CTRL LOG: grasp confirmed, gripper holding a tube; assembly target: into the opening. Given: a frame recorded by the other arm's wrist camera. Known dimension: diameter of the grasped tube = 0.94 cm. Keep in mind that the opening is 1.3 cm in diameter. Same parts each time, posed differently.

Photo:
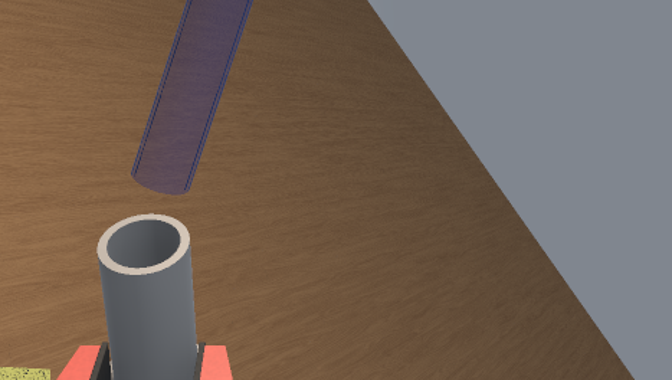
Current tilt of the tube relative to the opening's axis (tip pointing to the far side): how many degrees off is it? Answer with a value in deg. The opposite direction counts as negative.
-11
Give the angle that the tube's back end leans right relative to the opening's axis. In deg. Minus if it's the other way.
+22
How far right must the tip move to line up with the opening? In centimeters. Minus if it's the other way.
-0.36
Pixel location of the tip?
x=160, y=180
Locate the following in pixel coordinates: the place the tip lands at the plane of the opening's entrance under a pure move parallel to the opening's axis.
x=168, y=281
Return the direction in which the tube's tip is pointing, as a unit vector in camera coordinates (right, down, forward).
[-0.32, 0.94, 0.14]
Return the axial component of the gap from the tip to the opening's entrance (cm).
2.00

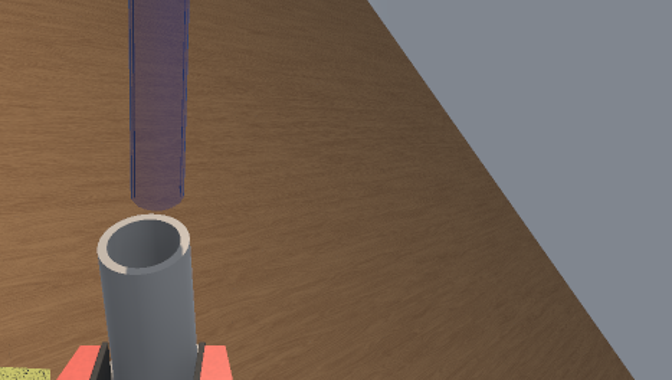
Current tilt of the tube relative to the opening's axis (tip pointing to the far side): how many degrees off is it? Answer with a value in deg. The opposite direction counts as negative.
+3
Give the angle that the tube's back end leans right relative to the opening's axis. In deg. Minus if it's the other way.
+4
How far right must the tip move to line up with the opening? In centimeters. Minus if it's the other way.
-0.31
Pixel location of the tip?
x=157, y=193
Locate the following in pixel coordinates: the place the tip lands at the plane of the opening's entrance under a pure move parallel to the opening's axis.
x=160, y=230
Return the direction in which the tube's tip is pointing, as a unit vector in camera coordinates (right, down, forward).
[-0.08, 0.90, 0.43]
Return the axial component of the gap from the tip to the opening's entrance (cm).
0.81

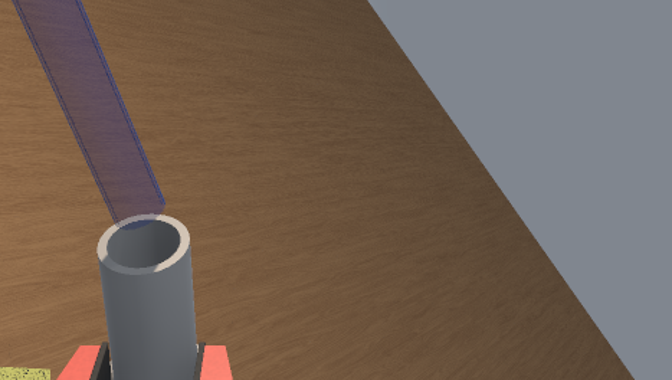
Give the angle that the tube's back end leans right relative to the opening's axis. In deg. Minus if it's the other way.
-15
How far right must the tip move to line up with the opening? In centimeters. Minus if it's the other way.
+0.02
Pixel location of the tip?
x=139, y=211
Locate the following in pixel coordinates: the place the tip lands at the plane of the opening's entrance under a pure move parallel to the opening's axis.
x=142, y=235
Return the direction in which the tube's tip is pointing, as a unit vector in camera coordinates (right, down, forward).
[0.26, 0.88, 0.40]
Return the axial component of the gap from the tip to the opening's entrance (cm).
0.54

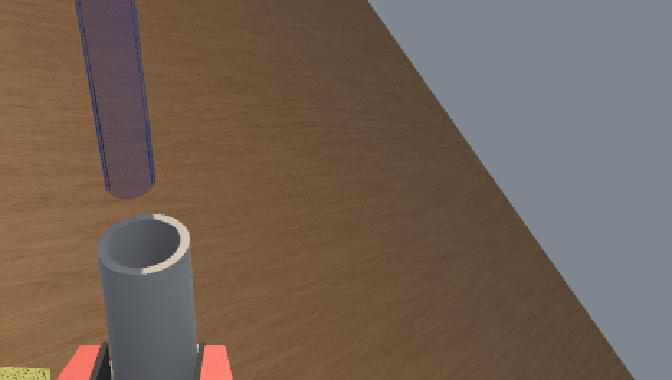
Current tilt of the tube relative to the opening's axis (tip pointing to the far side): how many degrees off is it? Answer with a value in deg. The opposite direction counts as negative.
+7
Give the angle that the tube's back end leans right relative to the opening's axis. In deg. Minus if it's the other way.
-2
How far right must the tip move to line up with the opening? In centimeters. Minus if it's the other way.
+0.13
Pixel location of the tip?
x=130, y=181
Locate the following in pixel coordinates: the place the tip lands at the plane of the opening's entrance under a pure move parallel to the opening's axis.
x=133, y=206
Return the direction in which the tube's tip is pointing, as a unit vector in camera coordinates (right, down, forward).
[0.00, 0.86, 0.51]
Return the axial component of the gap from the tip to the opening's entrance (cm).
0.57

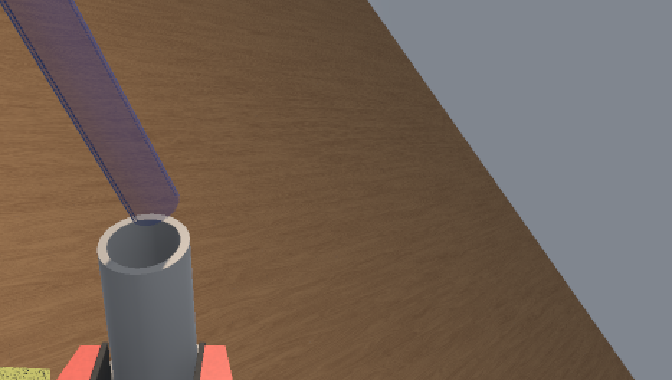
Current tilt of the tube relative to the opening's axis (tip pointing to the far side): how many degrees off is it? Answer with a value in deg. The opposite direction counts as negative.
+5
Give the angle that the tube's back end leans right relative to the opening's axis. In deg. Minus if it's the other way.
-19
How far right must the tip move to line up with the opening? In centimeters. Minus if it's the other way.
-0.26
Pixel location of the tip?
x=155, y=205
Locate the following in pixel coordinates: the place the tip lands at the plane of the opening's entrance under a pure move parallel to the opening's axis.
x=156, y=226
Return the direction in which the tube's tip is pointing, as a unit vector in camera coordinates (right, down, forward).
[0.30, 0.80, 0.52]
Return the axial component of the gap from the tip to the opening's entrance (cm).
0.46

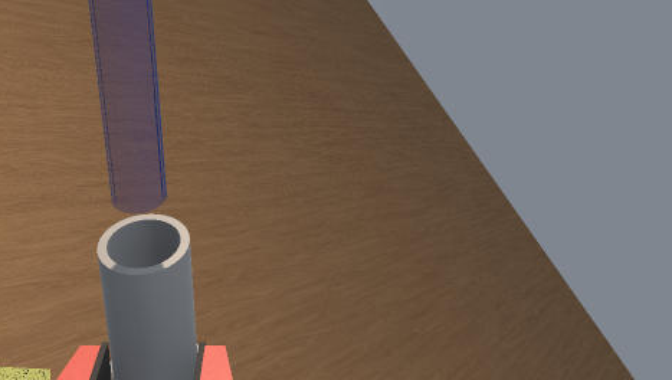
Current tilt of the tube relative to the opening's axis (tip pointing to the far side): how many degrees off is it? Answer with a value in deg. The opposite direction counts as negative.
0
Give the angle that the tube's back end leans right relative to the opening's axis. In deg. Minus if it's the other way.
0
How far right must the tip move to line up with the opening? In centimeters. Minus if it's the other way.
0.00
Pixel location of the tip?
x=139, y=196
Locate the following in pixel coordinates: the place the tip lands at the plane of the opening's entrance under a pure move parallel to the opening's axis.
x=143, y=242
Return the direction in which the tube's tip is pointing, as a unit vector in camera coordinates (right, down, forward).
[0.00, 0.92, 0.40]
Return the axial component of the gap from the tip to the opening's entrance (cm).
0.99

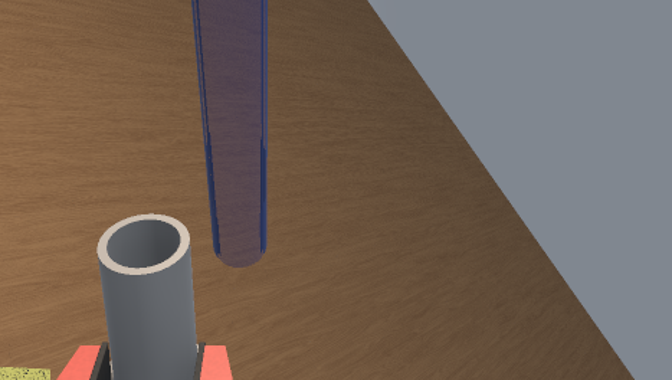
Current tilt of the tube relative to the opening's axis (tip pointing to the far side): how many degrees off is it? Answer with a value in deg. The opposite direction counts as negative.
+19
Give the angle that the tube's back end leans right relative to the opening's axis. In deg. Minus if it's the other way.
-2
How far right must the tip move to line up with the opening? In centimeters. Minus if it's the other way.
-1.67
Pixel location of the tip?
x=240, y=243
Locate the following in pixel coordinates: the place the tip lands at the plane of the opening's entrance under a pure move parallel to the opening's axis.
x=240, y=250
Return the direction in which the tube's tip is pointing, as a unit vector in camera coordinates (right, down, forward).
[-0.02, 0.74, 0.68]
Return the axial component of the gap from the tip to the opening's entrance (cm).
0.17

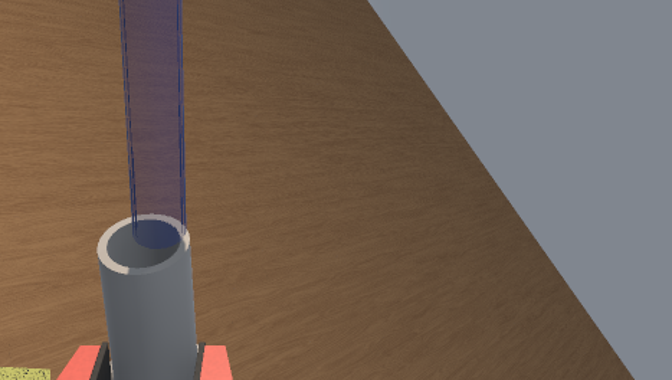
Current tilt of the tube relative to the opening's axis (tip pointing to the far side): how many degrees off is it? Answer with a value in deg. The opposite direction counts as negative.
+1
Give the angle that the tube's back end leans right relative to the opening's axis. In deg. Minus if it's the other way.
+2
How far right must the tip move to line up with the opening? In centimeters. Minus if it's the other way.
-0.29
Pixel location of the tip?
x=159, y=230
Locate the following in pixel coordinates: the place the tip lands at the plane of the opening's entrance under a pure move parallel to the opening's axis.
x=160, y=242
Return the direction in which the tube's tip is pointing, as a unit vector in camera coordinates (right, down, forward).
[-0.04, 0.91, 0.42]
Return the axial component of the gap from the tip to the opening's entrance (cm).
0.25
